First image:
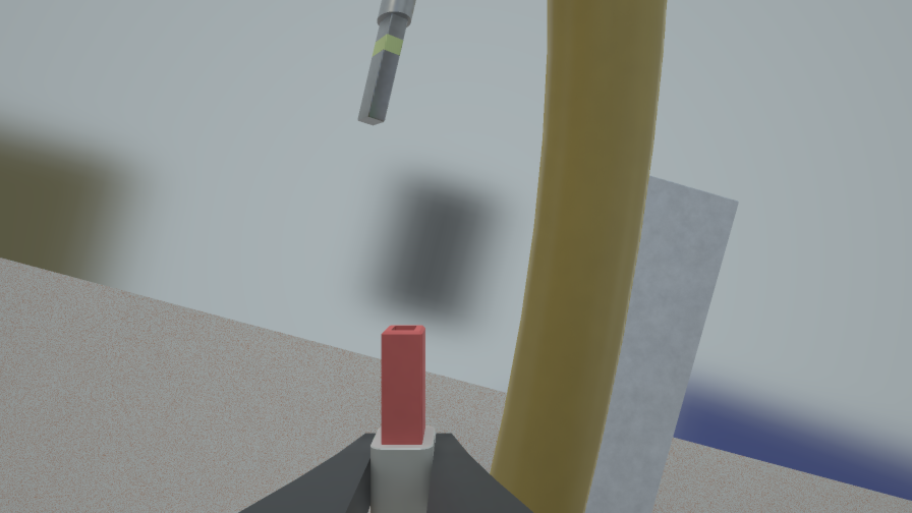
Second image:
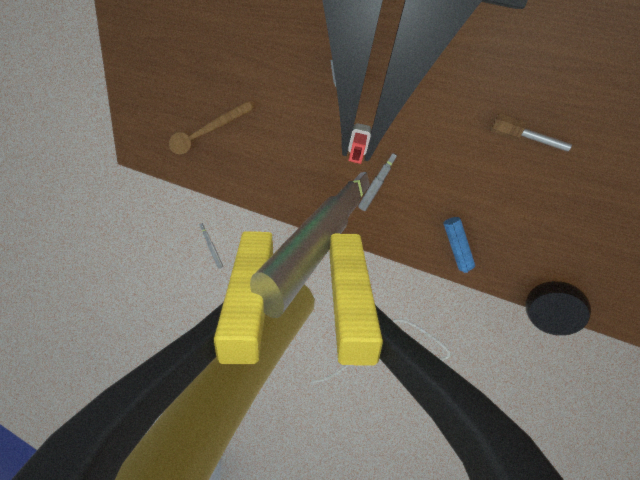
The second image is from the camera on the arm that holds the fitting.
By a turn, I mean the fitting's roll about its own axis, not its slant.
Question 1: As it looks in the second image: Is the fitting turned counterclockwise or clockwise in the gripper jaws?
counterclockwise
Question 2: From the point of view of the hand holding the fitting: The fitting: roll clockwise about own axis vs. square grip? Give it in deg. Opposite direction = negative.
-18
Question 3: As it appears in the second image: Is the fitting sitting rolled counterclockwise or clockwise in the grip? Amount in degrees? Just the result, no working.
counterclockwise, 18°
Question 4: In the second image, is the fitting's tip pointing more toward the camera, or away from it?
away
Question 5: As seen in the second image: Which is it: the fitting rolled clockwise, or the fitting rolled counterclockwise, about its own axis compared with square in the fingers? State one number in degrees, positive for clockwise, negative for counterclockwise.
-18
